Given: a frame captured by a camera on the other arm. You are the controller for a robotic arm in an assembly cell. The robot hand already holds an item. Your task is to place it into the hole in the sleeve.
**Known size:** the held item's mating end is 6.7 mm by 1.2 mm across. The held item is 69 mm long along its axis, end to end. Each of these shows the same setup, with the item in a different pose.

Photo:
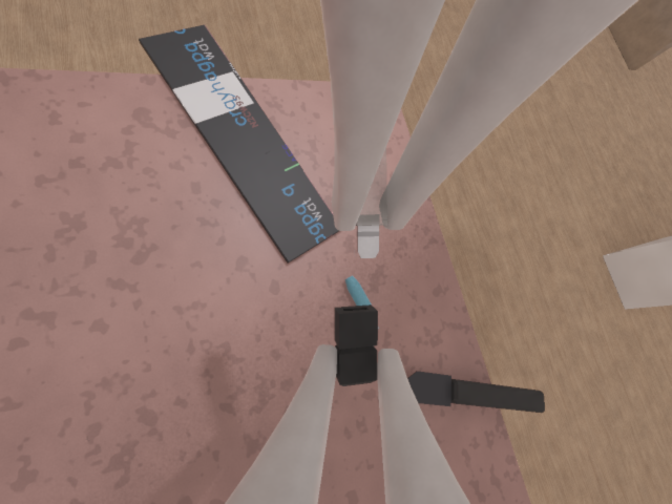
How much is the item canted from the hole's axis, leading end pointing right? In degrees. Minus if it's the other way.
0
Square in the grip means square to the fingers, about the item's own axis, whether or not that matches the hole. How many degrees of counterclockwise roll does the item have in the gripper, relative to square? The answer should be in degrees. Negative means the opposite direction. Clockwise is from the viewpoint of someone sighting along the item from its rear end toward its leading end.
0
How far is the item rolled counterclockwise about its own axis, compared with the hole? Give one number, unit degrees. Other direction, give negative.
-1
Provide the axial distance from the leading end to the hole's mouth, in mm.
16 mm

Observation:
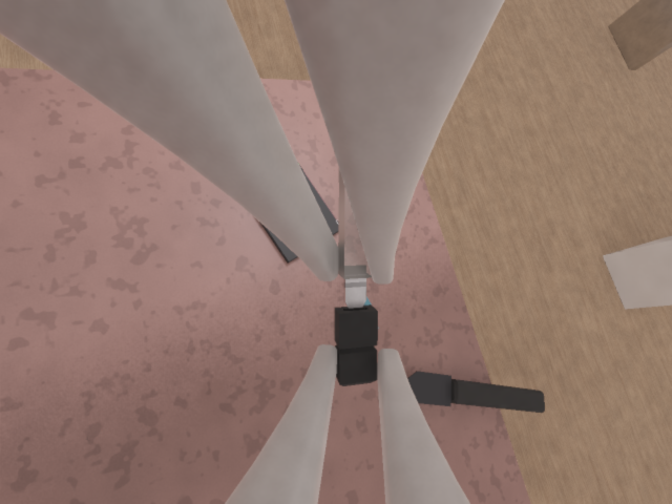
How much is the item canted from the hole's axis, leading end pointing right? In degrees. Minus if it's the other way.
0
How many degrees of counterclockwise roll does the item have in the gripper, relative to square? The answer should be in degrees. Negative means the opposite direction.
+27
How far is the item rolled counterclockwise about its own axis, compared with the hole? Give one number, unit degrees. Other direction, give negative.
0
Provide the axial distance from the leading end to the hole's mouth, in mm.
1 mm

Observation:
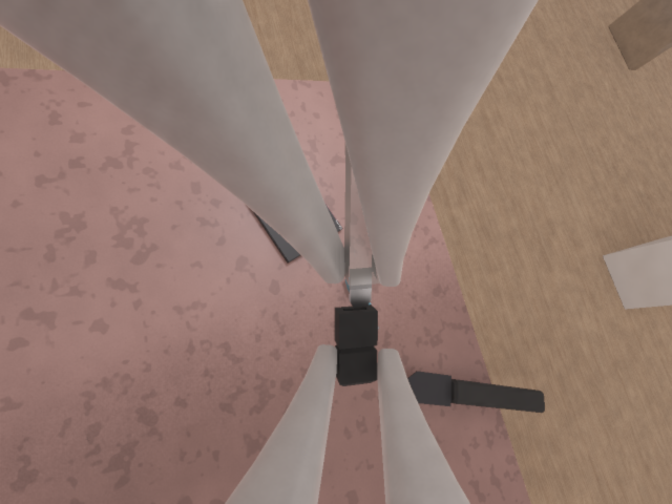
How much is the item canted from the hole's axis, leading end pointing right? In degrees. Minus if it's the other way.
-1
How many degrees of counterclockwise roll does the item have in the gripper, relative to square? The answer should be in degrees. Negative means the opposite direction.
+23
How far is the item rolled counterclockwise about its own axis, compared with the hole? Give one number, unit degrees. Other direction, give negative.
-3
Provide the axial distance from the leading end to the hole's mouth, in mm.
0 mm

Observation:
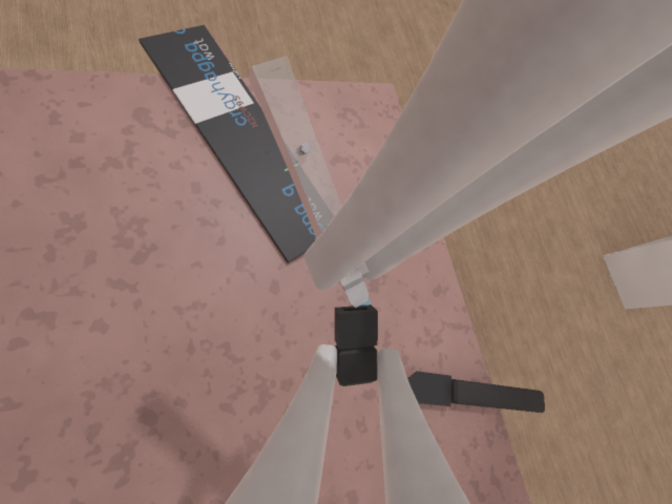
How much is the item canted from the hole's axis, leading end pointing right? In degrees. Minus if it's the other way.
+20
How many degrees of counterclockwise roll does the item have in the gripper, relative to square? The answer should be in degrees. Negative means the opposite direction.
-22
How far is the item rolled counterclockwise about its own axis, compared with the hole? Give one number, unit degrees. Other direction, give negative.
+7
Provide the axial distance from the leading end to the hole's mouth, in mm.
2 mm

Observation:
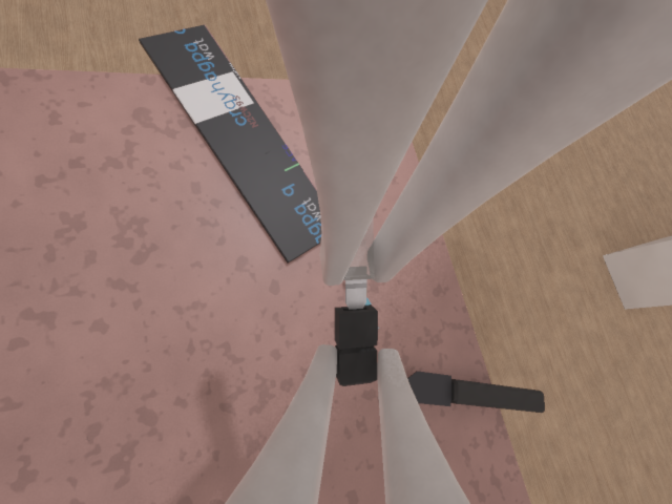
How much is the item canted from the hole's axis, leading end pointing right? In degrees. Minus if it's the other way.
0
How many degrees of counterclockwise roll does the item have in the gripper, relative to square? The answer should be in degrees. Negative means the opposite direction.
0
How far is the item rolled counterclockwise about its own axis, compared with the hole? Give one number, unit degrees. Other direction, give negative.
0
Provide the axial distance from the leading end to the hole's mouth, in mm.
0 mm

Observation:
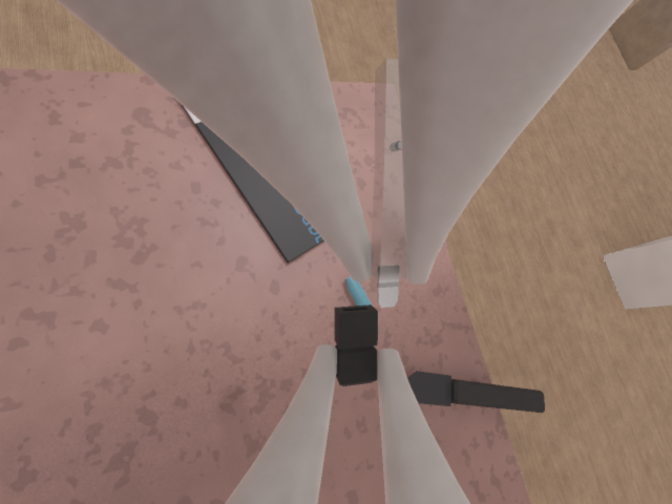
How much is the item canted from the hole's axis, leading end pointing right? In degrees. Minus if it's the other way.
-1
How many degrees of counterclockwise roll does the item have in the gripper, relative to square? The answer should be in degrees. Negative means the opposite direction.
+28
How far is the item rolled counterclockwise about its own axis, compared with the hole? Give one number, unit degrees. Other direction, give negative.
+2
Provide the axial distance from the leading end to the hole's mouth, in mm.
0 mm

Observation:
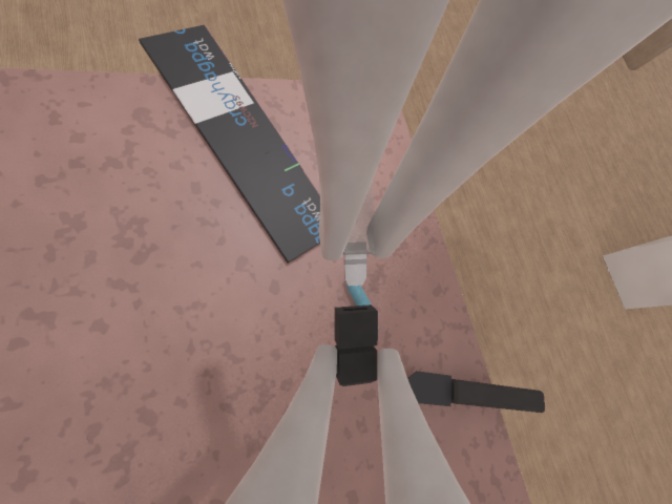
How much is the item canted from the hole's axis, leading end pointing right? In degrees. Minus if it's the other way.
0
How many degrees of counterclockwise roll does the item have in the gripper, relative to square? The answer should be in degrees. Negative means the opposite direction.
0
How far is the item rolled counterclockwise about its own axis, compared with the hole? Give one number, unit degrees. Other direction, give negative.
0
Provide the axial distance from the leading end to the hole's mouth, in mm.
8 mm

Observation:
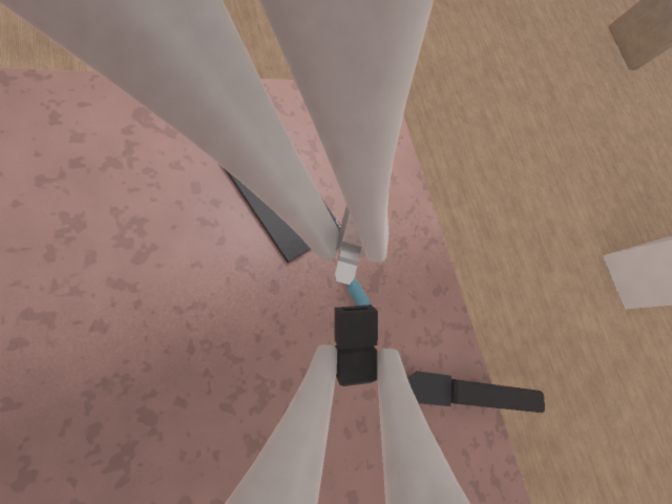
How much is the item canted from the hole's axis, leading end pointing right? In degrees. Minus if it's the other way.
-14
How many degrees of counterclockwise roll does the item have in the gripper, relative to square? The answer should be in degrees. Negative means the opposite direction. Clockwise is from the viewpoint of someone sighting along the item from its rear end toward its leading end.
+32
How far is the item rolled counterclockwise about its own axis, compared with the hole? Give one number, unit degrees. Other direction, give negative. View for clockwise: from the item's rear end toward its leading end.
0
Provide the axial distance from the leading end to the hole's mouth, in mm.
7 mm
